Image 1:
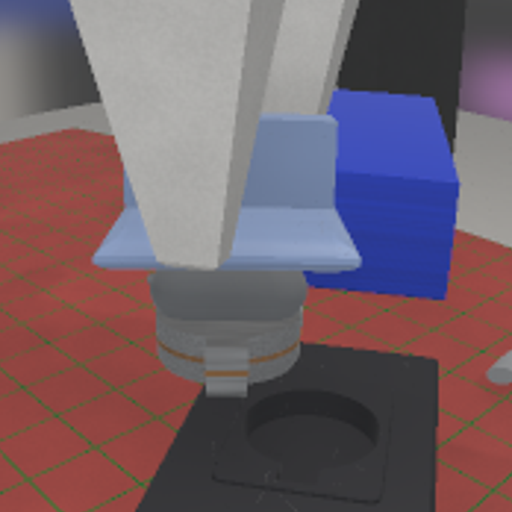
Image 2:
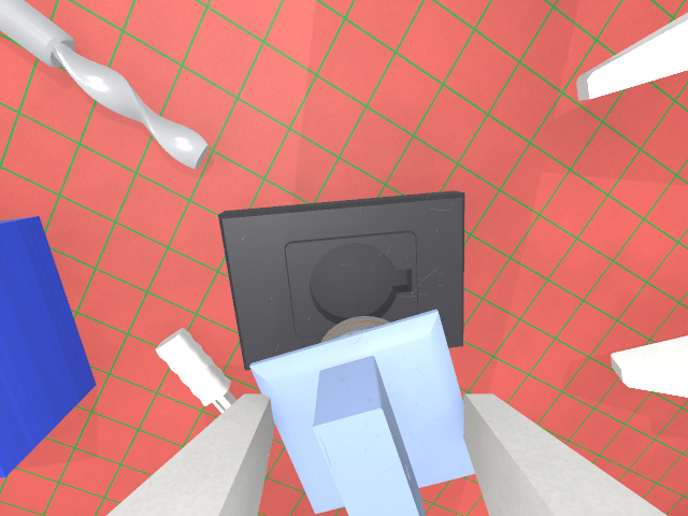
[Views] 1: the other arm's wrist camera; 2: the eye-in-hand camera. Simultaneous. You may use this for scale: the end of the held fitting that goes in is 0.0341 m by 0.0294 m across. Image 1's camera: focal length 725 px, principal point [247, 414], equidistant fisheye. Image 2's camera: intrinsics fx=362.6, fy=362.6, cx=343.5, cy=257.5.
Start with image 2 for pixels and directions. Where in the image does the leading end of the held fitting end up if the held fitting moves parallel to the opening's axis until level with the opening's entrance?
[358, 335]

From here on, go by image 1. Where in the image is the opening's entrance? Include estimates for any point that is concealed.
[311, 426]

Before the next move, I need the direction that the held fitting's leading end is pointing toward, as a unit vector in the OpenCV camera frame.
[-0.01, 0.87, 0.49]

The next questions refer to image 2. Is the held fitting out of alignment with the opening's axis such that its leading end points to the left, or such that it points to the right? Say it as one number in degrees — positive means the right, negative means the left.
4

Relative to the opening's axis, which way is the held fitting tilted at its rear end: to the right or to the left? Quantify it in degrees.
left, 4°

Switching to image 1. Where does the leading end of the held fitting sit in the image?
[228, 354]

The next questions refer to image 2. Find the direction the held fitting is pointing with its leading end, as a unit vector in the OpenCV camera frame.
[0.00, -0.27, 0.96]

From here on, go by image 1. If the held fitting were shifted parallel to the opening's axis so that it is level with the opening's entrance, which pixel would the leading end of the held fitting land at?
[229, 416]

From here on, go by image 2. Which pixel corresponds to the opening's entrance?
[354, 286]

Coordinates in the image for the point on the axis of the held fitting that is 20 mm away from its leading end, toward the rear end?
[369, 399]

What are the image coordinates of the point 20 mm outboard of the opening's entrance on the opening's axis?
[361, 309]

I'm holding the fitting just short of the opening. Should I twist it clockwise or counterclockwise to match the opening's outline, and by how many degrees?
Clockwise, 13 degrees.

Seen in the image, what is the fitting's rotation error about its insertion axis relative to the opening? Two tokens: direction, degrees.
anticlockwise 13

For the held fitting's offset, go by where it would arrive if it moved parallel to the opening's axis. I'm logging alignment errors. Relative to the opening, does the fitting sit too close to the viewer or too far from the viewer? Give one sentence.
It sits too far from the viewer.

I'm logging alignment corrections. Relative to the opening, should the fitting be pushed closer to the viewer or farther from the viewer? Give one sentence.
It should be pushed closer to the viewer.

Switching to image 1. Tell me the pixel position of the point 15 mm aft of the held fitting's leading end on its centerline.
[228, 286]

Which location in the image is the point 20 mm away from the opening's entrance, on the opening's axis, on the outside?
[316, 343]

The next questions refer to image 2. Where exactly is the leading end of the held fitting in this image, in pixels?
[364, 358]

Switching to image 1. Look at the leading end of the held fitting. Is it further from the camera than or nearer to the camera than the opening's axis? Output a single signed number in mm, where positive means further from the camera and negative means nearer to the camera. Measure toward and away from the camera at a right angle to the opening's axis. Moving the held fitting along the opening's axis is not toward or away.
3

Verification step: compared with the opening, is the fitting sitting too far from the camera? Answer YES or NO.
YES
